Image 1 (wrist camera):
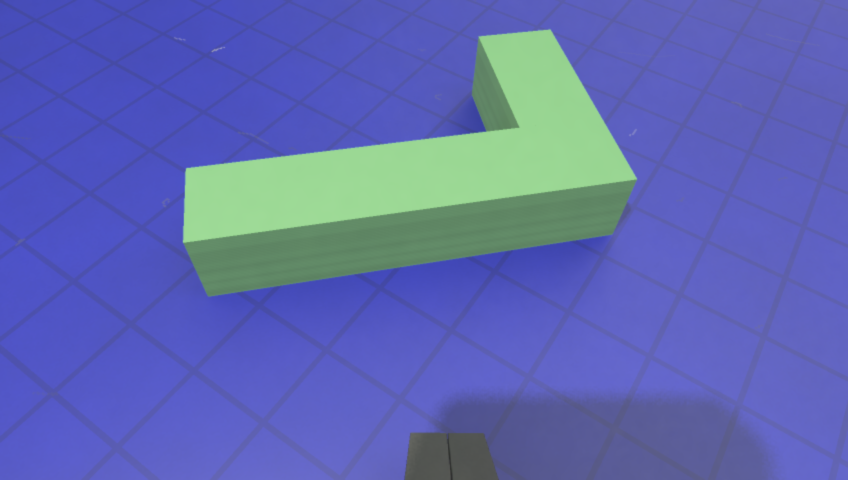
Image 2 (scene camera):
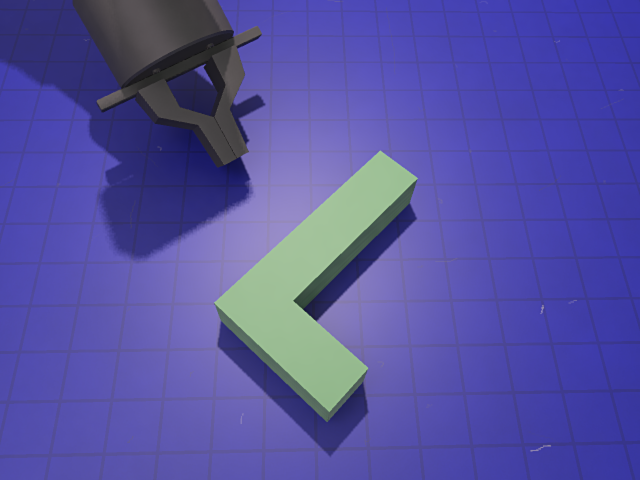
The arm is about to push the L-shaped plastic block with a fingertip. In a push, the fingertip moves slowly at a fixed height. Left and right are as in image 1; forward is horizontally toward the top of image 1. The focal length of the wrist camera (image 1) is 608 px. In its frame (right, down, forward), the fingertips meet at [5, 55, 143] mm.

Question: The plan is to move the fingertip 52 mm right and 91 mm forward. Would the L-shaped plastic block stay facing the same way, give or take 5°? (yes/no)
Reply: no

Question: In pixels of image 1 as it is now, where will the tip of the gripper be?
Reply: [597, 190]

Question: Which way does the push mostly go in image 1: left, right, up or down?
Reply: up

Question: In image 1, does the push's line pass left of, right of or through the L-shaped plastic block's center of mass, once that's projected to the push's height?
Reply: Right of it

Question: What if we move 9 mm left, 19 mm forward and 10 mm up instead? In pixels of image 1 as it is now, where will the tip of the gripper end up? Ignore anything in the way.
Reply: [409, 380]

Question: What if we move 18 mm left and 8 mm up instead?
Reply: [369, 461]

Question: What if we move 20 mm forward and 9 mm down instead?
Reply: [441, 408]
